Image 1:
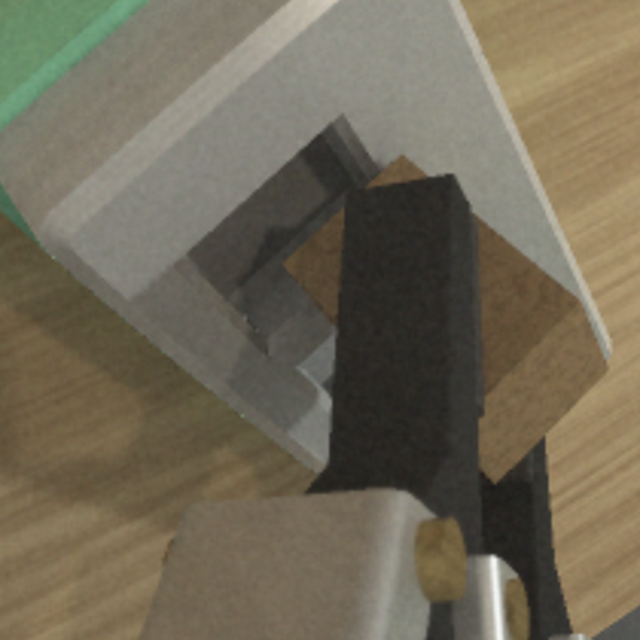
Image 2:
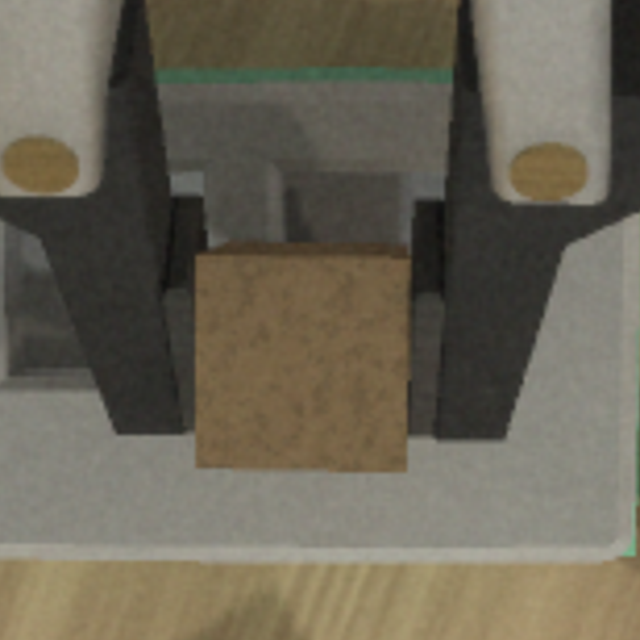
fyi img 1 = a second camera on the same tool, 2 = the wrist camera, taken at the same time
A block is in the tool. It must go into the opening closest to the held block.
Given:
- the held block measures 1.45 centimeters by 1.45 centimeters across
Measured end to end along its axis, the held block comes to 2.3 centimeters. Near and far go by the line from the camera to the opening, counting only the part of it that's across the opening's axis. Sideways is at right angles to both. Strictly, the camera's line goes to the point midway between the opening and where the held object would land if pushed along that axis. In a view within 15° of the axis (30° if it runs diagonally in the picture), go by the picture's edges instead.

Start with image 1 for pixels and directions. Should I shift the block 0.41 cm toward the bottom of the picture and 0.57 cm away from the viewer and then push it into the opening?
Not yet. That move goes the wrong way. Shift the block 0.41 cm toward the bottom of the picture and 0.57 cm toward the viewer. Then slide it straight in.
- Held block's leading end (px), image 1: [369, 247]
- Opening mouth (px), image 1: [302, 243]
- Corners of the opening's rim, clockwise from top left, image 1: [187, 263], [337, 128], [402, 226], [272, 346]
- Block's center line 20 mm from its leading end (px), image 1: [514, 379]
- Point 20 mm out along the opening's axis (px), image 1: [443, 384]
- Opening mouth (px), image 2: [383, 275]
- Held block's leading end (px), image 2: [317, 331]
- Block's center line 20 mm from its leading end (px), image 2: [303, 360]
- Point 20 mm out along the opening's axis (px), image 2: [385, 290]
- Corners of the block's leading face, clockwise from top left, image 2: [230, 241], [408, 244], [404, 421], [229, 418]
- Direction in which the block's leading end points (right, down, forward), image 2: [0.00, -0.14, 0.99]
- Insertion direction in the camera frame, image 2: [-0.02, -0.12, 0.99]
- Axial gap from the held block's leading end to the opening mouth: 0.14 cm
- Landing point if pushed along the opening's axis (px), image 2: [318, 330]
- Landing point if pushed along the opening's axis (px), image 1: [360, 238]
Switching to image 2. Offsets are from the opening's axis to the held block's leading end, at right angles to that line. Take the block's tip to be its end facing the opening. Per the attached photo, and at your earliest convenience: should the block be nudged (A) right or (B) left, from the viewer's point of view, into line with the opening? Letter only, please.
A
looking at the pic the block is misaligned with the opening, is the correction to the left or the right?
to the right
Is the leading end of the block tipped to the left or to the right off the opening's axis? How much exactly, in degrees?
Right, 1°
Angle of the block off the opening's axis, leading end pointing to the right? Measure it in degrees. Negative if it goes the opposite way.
1
